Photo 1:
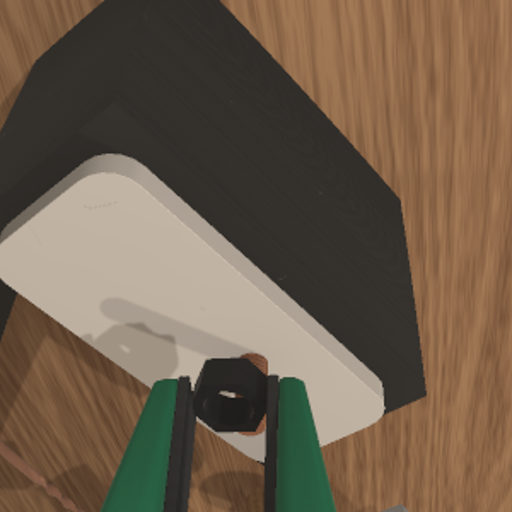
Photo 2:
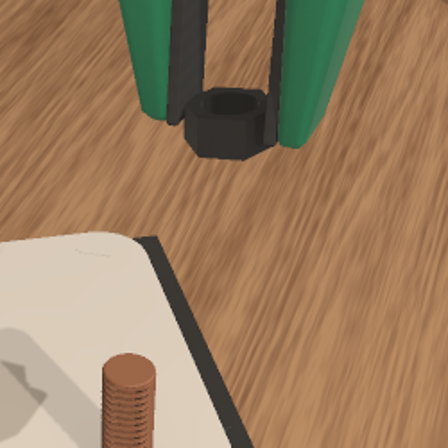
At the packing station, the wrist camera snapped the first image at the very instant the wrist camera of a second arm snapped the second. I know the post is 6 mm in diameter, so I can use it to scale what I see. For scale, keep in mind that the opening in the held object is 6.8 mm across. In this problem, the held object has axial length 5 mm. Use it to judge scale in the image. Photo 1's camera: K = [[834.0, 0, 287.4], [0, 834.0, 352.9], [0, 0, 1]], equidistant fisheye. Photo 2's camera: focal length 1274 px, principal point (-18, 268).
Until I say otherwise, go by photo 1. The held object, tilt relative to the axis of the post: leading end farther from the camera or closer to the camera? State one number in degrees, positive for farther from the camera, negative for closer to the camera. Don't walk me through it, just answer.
+3
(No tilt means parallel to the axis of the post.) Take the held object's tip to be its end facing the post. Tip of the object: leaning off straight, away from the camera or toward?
Away
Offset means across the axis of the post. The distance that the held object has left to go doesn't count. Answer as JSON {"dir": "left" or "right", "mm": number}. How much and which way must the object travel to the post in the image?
{"dir": "right", "mm": 2.8}
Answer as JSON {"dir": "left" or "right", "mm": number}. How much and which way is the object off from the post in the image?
{"dir": "left", "mm": 2.8}
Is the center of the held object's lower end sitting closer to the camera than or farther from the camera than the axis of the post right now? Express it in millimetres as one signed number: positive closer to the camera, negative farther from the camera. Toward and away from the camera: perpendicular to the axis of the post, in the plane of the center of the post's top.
+28.6
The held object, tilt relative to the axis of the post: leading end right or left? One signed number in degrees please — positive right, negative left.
+6
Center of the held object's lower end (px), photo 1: (233, 381)
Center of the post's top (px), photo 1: (249, 426)
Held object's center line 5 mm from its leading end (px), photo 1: (228, 408)
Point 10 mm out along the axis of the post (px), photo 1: (247, 475)
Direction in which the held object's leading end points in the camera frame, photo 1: [0.10, -0.71, 0.70]
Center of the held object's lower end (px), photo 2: (229, 143)
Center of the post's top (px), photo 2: (129, 369)
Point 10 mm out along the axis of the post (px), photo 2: (131, 295)
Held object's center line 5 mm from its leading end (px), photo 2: (229, 104)
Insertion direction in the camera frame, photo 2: [0.04, 0.82, 0.58]
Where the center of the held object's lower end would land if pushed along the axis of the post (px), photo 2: (222, 236)
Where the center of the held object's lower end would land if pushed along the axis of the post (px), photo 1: (238, 311)
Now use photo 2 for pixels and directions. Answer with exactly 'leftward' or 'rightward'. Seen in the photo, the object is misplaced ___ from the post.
rightward
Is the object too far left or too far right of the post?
right
